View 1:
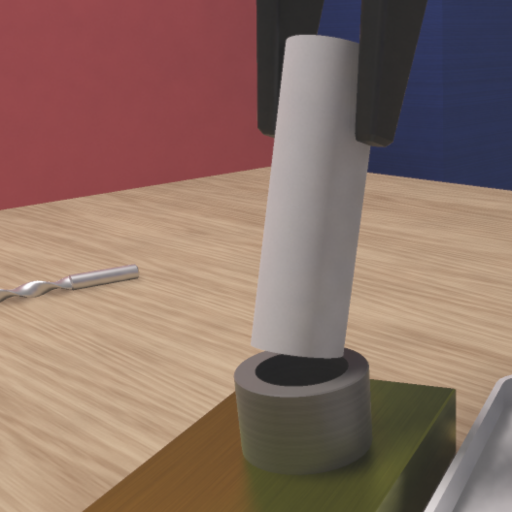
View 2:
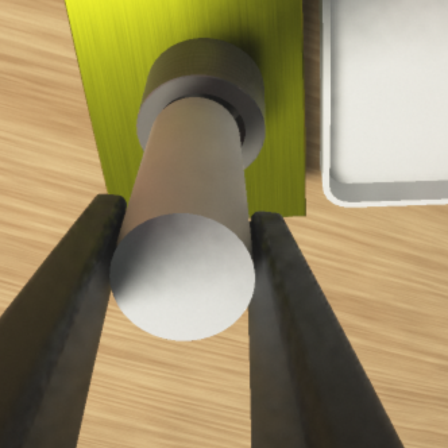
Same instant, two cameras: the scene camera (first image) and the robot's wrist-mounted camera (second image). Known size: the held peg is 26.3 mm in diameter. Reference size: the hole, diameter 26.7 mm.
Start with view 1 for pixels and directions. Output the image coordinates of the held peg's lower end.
(297, 349)

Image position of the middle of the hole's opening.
(302, 367)

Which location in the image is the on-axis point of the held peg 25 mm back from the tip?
(308, 262)

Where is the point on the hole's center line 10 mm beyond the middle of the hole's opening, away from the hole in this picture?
(299, 335)

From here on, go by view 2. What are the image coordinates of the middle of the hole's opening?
(200, 131)

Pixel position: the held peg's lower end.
(194, 140)

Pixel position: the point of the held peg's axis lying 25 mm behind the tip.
(192, 169)

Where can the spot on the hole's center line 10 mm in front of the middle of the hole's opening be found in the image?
(198, 151)

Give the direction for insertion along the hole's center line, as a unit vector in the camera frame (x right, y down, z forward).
[0.07, -0.65, 0.76]

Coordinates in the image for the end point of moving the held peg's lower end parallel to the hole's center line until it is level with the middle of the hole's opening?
(196, 130)

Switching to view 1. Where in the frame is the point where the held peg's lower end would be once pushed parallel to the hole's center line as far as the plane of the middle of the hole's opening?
(298, 366)

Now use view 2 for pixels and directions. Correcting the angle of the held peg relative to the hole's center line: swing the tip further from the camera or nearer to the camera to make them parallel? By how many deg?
18° nearer

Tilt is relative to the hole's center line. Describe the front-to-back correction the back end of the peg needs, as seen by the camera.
Leaning away from the camera

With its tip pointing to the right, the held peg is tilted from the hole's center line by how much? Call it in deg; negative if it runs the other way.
-1

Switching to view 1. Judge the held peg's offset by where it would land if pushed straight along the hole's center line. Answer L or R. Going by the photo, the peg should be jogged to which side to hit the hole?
R

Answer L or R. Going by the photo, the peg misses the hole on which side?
L
